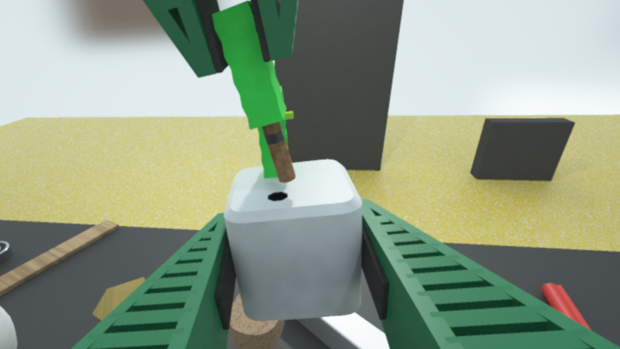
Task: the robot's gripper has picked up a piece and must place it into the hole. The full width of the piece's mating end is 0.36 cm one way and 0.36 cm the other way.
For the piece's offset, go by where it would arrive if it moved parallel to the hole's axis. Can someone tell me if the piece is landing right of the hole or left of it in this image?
It's landing right of it.

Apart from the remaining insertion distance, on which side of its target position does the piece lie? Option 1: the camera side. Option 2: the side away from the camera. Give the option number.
2

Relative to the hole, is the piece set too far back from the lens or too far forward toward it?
Too far back from the lens, 1.6 mm.

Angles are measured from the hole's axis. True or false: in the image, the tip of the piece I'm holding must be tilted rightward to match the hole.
False

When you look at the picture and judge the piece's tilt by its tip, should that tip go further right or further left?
The tip should go further left.
